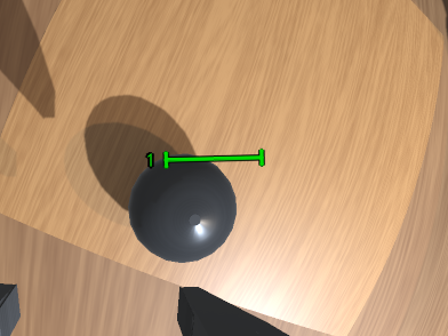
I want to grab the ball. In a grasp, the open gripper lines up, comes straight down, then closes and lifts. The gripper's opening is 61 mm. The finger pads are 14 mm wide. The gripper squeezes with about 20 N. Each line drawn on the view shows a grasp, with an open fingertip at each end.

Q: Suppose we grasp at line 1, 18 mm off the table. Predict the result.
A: A finger hits the ball on the way in.
